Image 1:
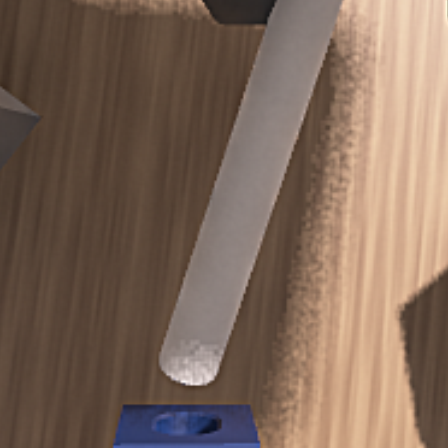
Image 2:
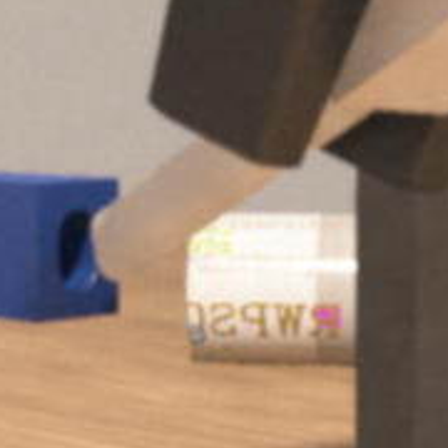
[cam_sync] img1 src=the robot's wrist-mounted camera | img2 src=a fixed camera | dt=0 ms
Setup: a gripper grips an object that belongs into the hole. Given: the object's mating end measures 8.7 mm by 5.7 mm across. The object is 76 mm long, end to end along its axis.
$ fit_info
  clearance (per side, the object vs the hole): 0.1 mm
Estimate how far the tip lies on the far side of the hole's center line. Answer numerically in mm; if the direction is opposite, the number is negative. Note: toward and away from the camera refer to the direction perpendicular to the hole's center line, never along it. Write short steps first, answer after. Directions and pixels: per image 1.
Image 1: tip at [190, 359], hole at [187, 422]
Image 2: tip at [115, 246], hole at [78, 249]
Let g be the gap along the axis, d the offset away from image 1's camera, and s the offset to the right in image 1
s ≈ 0.0 mm
In image 1 it looks 5.7 mm out along the axis: 0.98 g + 0.22 d = 5.7
In image 2 it looks -0.7 mm across the axis (down is positive): 0.99 d + 0.11 s = -0.7
Solving: g = 6.0 mm, d = -0.7 mm
So: -0.7
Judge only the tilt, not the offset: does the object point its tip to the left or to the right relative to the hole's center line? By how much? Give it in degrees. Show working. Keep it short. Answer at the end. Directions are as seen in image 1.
Tip at [190, 359]
30 mm back along its center line: [284, 77]
If it were straight, that would be at [204, 47]
The difference has a component of 75.8 px to the right
At about 10.57 px/mm, that's 75.8 / 10.57 = 7.2 mm
Its tail end leans asin(7.2 / 30) = 14° that way, so its tip points to the left
So: 14° left
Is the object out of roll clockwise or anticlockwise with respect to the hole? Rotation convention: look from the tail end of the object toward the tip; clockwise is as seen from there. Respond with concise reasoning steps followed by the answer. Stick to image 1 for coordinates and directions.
Across its tip, its midline runs from [162, 349] to [218, 368]
Matched to the hole, that would run from [161, 352] to [218, 366]
So it's rolled about 9° clockwise
So: Clockwise
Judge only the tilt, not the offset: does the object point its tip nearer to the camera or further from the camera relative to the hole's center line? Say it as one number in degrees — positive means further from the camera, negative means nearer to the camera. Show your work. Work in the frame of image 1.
If it were straight, the object would be seen about 80° from end-on
It's seen about 56° from end-on
Its tail end leans 80 - 56 = 24° nearer to the camera, so its tip points further from the camera
So: 24
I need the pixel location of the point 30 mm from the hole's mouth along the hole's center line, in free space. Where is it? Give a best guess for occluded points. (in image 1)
[201, 107]
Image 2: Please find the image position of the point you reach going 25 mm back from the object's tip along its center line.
[227, 163]
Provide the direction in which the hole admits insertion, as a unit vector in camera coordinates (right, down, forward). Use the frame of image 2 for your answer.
[-0.57, -0.06, 0.82]
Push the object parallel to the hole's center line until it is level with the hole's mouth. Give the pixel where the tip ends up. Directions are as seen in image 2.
[78, 243]
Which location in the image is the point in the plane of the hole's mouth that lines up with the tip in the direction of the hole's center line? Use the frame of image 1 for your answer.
[187, 424]
